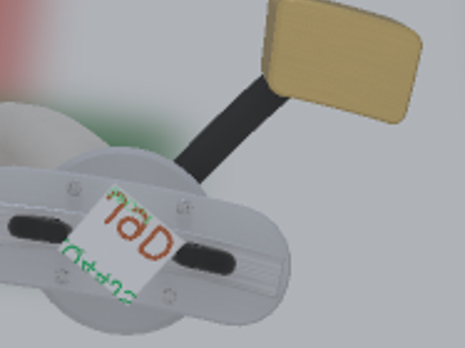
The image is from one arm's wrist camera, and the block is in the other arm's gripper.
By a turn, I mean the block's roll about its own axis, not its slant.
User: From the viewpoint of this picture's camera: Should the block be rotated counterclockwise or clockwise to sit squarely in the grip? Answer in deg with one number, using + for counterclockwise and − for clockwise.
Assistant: 31
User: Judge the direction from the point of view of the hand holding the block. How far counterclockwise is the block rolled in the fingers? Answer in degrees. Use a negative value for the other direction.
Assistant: 31
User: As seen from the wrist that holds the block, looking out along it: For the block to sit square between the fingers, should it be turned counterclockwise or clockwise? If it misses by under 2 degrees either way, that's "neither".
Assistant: clockwise
